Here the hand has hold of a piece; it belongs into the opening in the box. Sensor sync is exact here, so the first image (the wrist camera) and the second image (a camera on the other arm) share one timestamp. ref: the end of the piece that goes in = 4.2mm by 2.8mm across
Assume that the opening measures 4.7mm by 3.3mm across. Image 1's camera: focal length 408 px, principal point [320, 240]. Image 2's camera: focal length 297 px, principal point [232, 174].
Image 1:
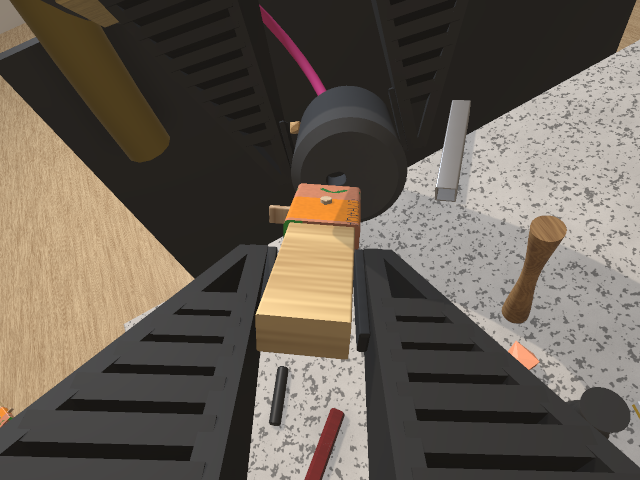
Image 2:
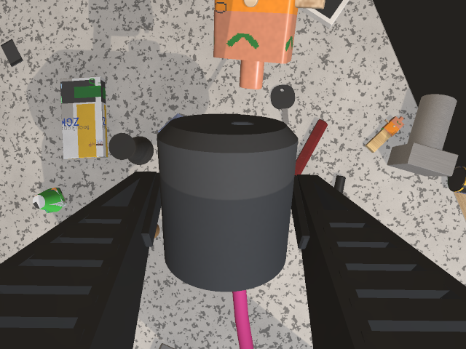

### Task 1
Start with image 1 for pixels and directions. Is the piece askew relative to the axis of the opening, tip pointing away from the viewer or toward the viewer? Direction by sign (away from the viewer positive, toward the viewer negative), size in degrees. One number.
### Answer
6.6
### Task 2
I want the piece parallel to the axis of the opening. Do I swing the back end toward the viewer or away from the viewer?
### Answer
Away
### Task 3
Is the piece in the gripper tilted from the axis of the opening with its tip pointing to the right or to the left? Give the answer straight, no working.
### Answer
Right
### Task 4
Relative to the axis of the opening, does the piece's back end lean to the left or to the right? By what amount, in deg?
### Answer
3.4° left
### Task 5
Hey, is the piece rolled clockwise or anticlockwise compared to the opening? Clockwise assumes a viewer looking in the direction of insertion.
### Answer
Clockwise
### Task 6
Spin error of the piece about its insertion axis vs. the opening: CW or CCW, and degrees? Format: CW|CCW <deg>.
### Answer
CW 19.1
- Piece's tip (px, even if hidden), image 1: [330, 191]
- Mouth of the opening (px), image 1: [336, 179]
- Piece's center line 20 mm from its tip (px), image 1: [322, 234]
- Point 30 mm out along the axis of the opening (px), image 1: [336, 259]
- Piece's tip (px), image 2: [250, 87]
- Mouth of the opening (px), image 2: [243, 123]
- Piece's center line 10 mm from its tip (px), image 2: [255, 25]
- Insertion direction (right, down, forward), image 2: [-0.03, 0.94, 0.34]
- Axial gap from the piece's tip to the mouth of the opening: 7 mm
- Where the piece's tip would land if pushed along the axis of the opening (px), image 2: [248, 124]
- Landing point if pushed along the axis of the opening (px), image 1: [330, 178]
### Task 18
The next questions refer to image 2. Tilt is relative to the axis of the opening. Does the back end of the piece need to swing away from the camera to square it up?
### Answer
Yes
